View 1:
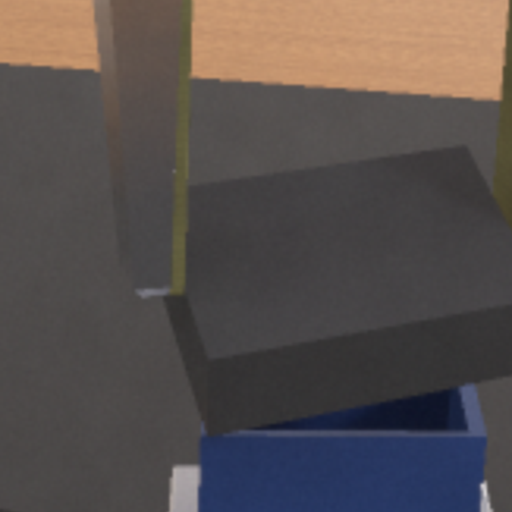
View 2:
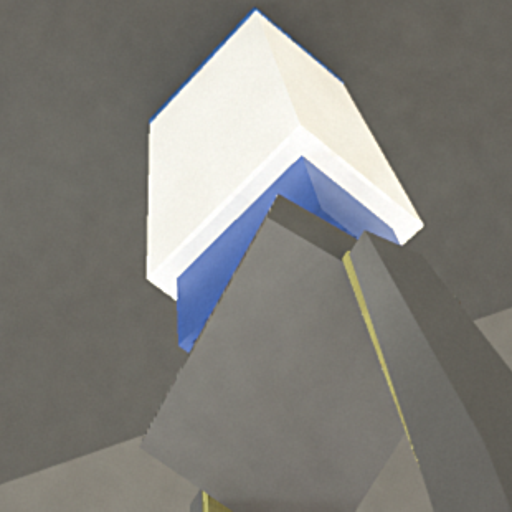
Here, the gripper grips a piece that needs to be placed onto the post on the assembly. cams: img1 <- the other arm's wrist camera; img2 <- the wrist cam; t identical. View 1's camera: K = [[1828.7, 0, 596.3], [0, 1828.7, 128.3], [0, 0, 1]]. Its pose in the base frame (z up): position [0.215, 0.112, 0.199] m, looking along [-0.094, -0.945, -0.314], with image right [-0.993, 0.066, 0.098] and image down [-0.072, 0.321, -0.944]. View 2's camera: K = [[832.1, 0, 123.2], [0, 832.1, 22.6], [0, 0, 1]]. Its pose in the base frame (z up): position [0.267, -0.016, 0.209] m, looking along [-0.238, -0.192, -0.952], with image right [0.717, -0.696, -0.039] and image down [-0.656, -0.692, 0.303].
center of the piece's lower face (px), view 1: (341, 320)
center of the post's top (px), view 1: (341, 392)
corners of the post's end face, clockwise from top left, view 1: (205, 350), (467, 353), (487, 437), (200, 435)
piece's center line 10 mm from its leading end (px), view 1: (346, 260)
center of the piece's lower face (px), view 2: (301, 352)
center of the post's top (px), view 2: (299, 319)
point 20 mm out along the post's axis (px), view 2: (322, 410)
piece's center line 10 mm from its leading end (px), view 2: (294, 384)
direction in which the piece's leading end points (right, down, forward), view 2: [0.29, -0.07, 0.95]
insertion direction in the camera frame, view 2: [0.04, -0.30, 0.95]
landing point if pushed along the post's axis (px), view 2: (290, 306)
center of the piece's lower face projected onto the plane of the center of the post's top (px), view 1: (336, 402)
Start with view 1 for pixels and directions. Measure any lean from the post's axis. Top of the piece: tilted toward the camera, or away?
Toward
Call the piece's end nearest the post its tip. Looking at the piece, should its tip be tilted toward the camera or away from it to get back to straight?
toward
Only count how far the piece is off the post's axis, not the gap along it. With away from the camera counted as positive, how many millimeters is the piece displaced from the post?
-2.9 mm
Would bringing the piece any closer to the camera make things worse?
Yes
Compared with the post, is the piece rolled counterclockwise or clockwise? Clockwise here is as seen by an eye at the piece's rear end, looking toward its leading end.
counterclockwise
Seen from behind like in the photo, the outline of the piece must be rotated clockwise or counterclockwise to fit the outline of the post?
clockwise
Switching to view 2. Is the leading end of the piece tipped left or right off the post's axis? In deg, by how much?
right, 11 degrees
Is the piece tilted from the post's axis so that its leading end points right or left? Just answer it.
right
